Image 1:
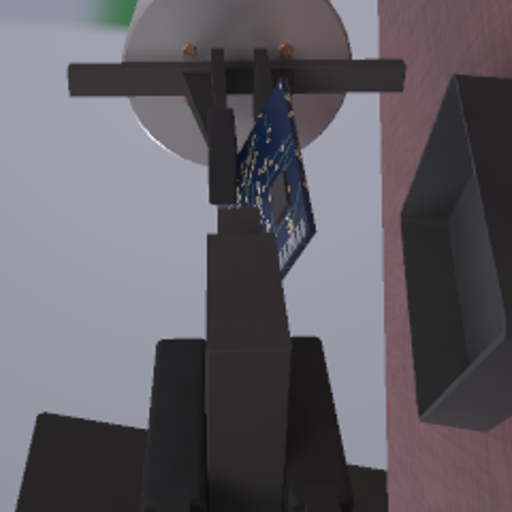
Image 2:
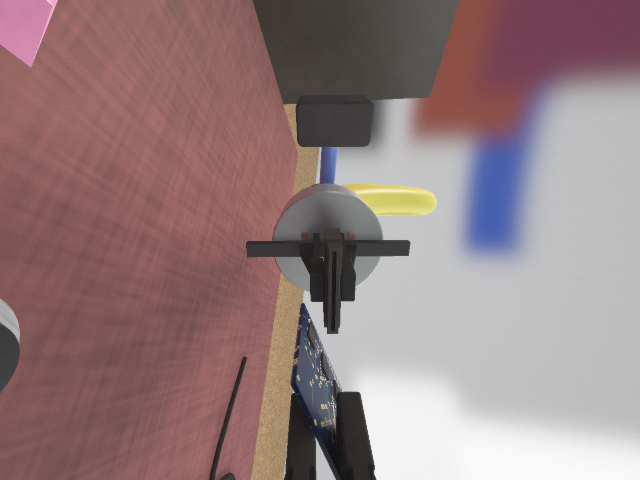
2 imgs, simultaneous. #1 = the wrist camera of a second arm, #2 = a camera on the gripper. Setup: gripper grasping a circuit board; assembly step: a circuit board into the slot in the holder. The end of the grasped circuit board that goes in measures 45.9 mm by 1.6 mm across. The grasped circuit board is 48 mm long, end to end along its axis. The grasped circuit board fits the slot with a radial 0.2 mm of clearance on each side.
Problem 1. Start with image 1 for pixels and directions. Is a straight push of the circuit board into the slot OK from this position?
Not yet. Swing the circuit board's rear end 9.4° to the far side, pivoting on its leading end. Roll it 21.5° clockwise, as seen from its rear end. Move the circuit board 5 mm left and 16 mm to the near side. Then push it straight in.
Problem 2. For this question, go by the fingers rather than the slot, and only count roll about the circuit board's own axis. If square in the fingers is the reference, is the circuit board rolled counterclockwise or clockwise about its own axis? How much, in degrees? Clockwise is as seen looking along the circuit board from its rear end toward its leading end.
counterclockwise, 21.4°
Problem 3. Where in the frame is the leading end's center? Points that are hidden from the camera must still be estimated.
(263, 303)
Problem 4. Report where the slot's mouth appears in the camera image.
(236, 334)
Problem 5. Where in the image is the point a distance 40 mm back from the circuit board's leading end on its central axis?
(251, 158)
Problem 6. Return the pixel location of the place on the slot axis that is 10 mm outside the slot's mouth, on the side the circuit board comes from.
(234, 283)
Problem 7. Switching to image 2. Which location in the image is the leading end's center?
(321, 347)
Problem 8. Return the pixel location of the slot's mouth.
(333, 293)
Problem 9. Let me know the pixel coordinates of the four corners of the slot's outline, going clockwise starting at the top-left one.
(332, 251), (336, 251), (334, 331), (331, 331)
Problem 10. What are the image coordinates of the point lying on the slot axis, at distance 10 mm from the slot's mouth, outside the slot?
(335, 305)
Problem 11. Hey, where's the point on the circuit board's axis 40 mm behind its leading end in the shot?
(324, 426)
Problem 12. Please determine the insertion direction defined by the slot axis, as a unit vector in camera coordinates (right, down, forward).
[0.00, -0.33, 0.94]
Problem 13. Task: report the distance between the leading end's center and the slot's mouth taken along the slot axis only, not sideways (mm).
20 mm
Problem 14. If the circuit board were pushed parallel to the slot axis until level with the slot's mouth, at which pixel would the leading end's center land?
(320, 319)
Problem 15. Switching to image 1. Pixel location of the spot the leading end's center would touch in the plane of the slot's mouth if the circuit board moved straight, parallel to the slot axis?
(273, 401)
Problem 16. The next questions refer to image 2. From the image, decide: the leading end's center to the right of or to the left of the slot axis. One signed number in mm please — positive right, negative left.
-8
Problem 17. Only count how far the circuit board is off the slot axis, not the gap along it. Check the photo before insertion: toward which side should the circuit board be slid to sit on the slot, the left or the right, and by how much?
The right, 8 mm
